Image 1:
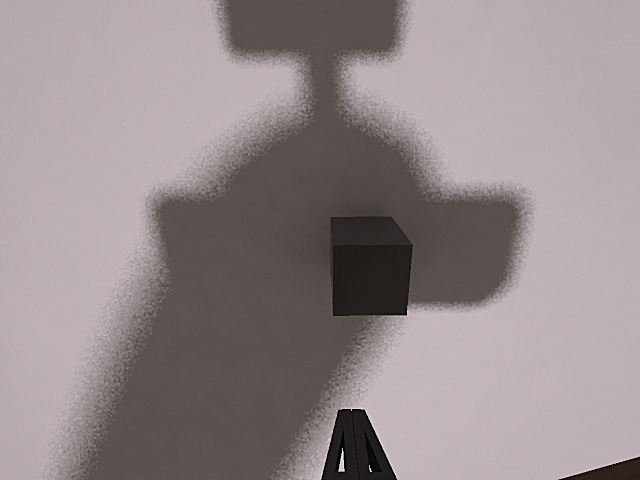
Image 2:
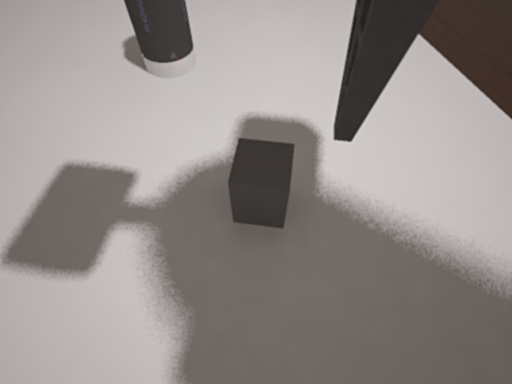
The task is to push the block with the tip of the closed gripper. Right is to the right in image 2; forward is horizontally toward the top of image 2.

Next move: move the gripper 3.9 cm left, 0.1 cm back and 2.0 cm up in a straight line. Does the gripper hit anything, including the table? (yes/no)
no
